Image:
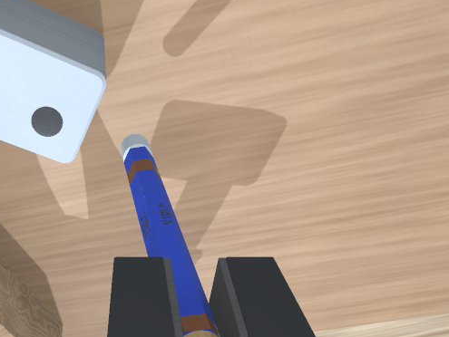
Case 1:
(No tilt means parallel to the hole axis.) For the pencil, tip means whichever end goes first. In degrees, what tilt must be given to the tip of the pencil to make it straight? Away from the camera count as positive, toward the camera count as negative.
-6°
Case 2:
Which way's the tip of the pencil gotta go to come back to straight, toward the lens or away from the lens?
Toward
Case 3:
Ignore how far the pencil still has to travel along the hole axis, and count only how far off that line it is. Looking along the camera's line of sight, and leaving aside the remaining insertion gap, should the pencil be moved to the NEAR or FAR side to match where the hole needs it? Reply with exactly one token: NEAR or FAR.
NEAR
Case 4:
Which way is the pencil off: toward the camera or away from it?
Away from the camera, 5.5 mm.
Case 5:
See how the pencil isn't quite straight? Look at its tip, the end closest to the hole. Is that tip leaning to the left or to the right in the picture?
Left
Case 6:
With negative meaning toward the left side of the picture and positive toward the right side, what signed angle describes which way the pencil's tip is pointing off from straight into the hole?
-3°
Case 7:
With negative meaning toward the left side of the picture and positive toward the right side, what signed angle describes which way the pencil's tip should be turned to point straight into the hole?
+3°
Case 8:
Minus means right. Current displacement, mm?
-25.0 mm
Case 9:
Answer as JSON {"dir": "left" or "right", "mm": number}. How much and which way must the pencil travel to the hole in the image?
{"dir": "left", "mm": 25.0}
